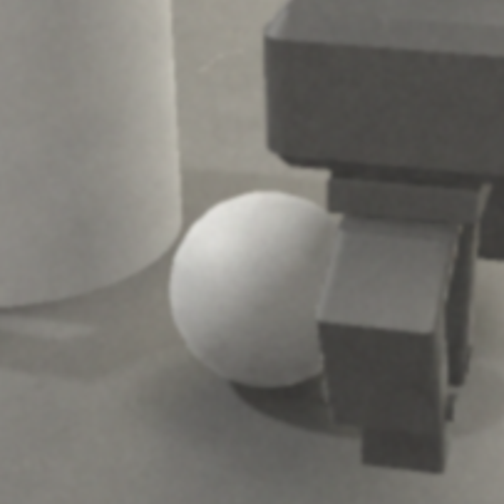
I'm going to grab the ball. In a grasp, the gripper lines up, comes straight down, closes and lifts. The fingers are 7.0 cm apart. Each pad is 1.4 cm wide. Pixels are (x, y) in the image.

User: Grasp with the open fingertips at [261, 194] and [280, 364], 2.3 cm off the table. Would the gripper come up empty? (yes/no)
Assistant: no
